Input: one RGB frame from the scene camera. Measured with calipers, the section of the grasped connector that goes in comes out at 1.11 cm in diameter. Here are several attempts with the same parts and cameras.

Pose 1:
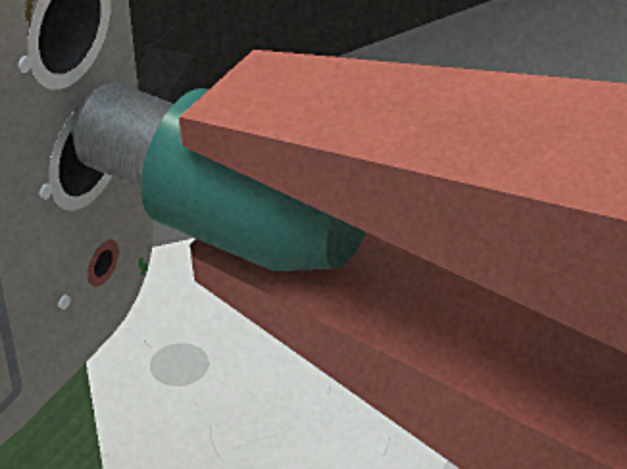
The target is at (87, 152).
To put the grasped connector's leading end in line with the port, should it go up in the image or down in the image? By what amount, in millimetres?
down, 4 mm
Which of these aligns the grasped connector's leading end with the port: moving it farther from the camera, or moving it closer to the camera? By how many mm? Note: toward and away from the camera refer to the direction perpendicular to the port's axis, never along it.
farther, 4 mm
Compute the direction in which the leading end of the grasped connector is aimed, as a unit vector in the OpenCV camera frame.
[-0.85, -0.36, 0.38]

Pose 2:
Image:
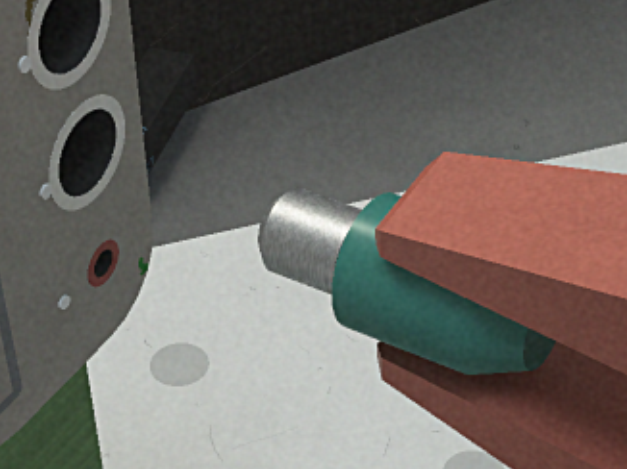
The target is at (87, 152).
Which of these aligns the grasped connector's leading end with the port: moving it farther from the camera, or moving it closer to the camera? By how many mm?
closer, 6 mm
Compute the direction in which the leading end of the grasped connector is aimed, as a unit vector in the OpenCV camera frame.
[-0.84, -0.31, 0.45]

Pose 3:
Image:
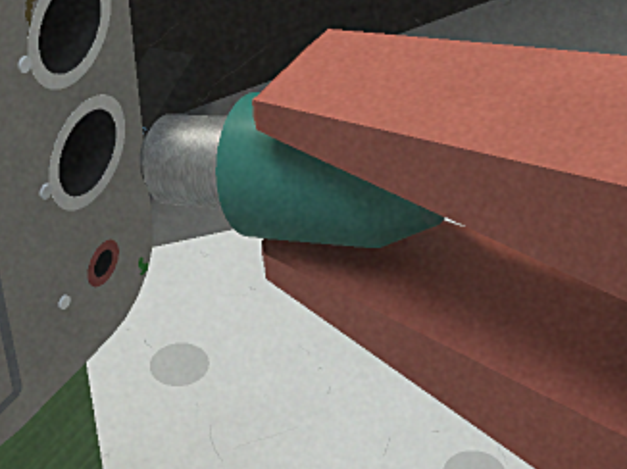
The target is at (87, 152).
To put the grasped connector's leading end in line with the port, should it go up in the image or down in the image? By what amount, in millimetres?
down, 3 mm
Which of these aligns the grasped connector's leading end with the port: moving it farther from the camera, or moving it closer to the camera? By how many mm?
farther, 3 mm
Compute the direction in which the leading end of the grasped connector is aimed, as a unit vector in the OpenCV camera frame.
[-0.88, -0.09, 0.47]

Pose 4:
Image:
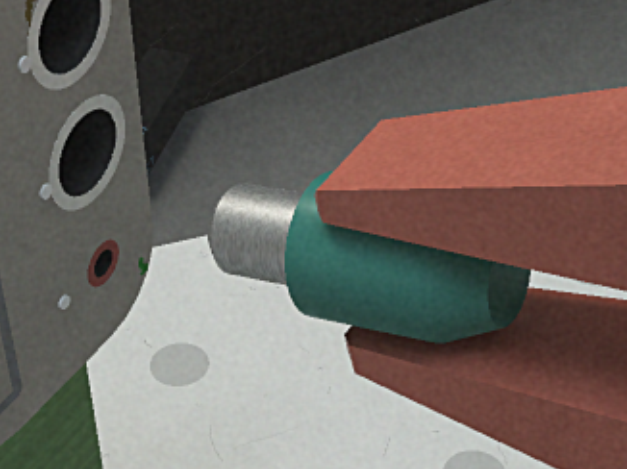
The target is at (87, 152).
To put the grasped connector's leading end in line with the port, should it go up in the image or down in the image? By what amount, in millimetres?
up, 2 mm
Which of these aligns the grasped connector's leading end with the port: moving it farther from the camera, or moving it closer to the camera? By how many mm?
farther, 2 mm
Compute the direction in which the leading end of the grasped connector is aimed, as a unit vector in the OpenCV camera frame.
[-0.86, -0.16, 0.49]

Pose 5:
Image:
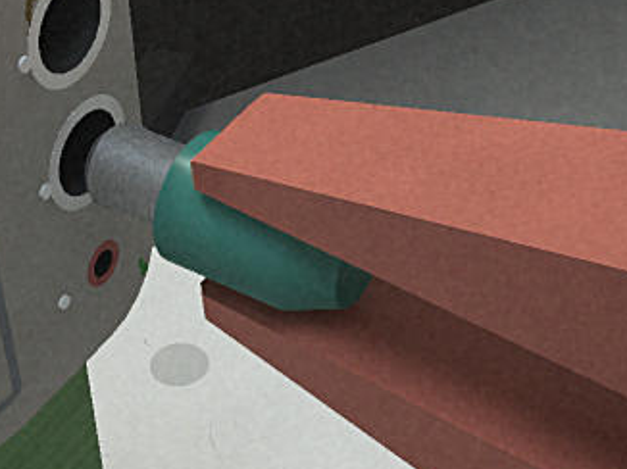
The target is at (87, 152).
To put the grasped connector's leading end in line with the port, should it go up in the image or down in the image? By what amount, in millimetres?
0 mm
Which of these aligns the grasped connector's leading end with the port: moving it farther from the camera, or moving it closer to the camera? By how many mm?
0 mm
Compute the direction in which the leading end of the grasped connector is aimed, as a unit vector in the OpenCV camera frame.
[-0.85, -0.36, 0.38]

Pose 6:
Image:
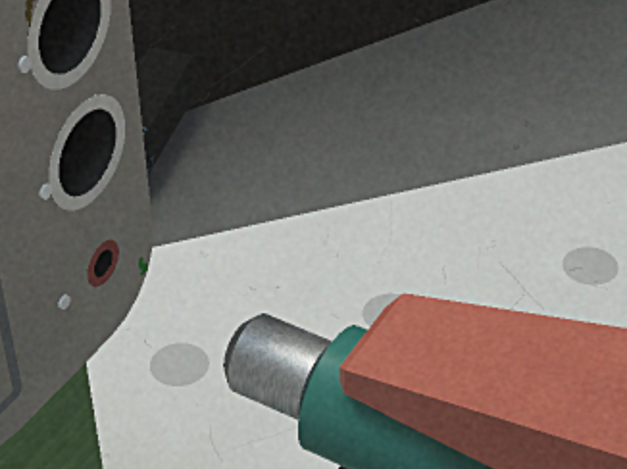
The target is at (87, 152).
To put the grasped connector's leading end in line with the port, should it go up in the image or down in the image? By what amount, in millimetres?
up, 16 mm
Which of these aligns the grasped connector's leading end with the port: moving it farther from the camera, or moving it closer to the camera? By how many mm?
closer, 16 mm
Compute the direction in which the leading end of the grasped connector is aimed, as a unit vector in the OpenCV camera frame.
[-0.87, -0.35, 0.35]

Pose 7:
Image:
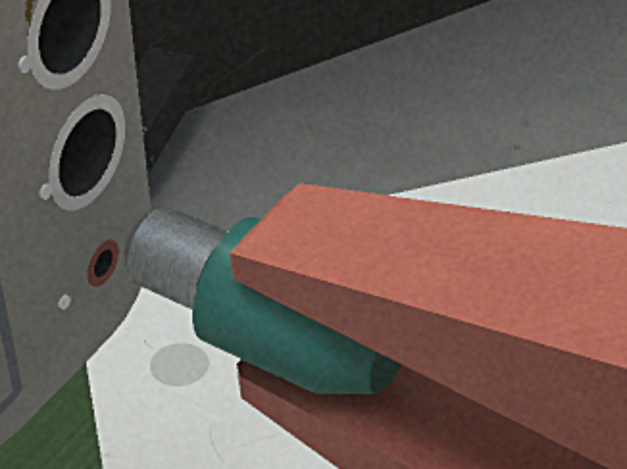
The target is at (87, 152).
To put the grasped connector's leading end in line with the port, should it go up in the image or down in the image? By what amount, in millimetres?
up, 8 mm
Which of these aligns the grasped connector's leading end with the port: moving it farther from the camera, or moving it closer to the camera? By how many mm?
closer, 9 mm
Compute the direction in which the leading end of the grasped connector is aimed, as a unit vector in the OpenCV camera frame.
[-0.86, -0.37, 0.36]

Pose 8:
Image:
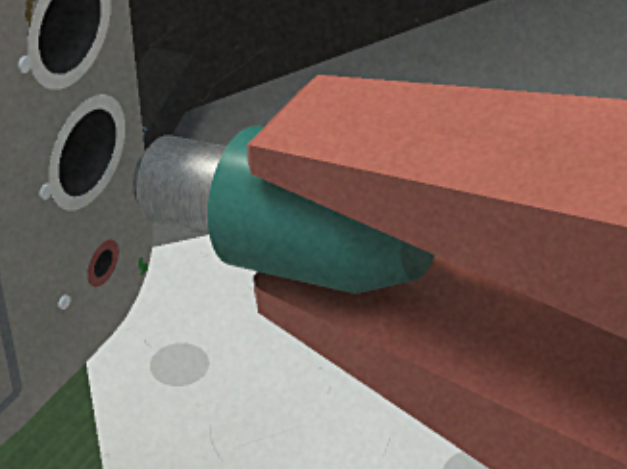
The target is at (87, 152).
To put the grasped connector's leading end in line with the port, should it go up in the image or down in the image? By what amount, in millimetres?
0 mm
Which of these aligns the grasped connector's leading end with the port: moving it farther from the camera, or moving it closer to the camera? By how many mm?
0 mm
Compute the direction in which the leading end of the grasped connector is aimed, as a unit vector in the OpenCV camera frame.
[-0.88, -0.20, 0.44]
